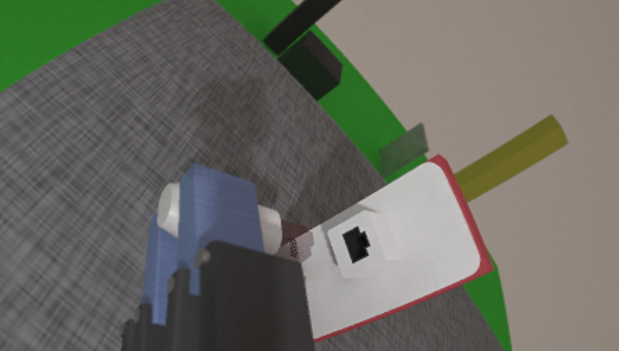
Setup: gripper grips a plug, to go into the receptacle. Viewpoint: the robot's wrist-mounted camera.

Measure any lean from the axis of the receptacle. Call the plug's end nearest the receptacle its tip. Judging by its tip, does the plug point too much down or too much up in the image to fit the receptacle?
down
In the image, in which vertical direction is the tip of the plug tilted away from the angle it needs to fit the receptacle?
Down
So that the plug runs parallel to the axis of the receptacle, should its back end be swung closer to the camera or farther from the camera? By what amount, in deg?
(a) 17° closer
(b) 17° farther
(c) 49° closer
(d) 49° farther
a
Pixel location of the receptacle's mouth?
[355, 244]
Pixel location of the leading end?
[304, 245]
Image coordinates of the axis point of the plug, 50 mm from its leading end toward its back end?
[176, 207]
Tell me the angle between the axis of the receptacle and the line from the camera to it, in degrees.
29°
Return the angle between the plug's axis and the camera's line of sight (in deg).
53°
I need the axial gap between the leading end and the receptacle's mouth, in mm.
37.7 mm
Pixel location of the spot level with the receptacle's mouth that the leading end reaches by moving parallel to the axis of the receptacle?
[354, 248]
